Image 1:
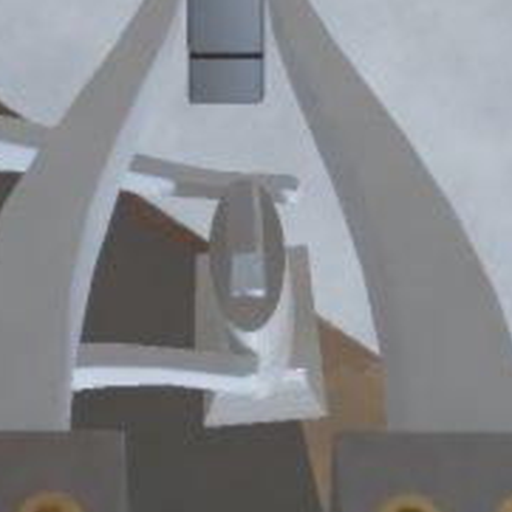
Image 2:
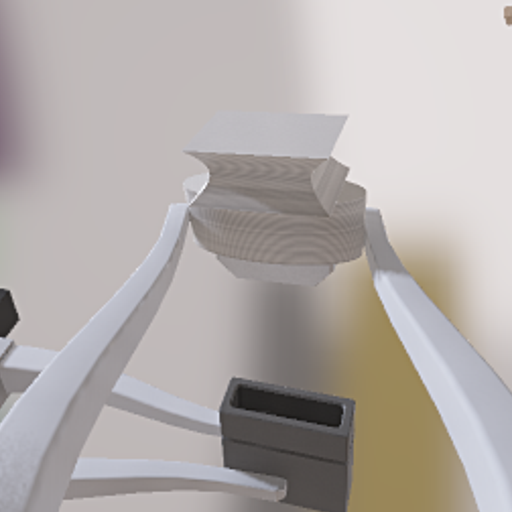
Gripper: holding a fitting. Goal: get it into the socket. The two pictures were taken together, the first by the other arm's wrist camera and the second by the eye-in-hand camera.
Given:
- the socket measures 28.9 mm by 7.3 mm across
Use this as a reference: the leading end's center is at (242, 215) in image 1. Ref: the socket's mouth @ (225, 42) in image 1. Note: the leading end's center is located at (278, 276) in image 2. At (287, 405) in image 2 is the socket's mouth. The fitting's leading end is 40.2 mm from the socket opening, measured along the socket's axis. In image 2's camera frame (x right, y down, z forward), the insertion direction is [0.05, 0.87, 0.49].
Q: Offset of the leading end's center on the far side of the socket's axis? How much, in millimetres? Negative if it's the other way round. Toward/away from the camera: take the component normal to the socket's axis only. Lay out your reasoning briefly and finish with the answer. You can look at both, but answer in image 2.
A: Image 2: leading end at (278, 276), socket at (287, 405)
Image 1: leading end at (242, 215), socket at (225, 42)
Let g be the gap along the axis, d the offset away from image 2's camera, and s the offset to the right in image 2
s ≈ -1.3 mm
In image 2 it looks 28.8 mm out along the axis: 0.65 g + 0.76 d = 28.8
In image 1 it looks 3.0 mm across the axis (right is positive): 0.97 d + 0.25 s = 3.0
Solving: g = 40.3 mm, d = 3.4 mm
Answer: 3.4

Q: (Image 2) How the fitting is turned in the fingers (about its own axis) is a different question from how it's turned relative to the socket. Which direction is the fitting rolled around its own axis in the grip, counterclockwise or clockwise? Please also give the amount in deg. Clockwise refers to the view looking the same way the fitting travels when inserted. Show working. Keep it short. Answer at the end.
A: Across its leading end, its midline runs from (238, 272) to (319, 281)
Square in the fingers, that would run from (236, 278) to (320, 275)
So it's rolled about 15° clockwise
Answer: 15° clockwise

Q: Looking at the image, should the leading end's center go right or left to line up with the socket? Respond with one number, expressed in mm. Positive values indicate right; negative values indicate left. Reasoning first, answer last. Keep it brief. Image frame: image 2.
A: Leading end at (278, 276), socket at (287, 405)
Gap along the axis ≈ 40.2 mm
Pushed straight in, it lands at (281, 394)
Its miss has a component of 5.1 px left
Scale that way ≈ 3.81 px/mm
Offset = 5.1 / 3.81 = 1.3 mm
Answer: 1.3

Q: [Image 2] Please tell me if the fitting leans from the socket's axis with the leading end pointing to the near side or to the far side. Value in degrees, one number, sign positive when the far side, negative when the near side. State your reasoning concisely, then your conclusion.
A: If it were straight, the fitting would be seen about 50° from end-on
It's seen about 57° from end-on
Its rear end leans 57 - 50 = 7° to the far side, so its leading end points to the near side
Answer: -7
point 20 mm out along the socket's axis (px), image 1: (226, 128)
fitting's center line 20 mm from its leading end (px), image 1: (252, 292)
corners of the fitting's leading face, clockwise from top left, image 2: (241, 267), (321, 275), (317, 286), (235, 277)
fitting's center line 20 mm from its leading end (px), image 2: (272, 202)
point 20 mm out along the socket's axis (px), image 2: (285, 349)
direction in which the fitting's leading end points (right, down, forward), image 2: [0.08, 0.92, 0.38]
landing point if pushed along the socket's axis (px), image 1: (242, 49)
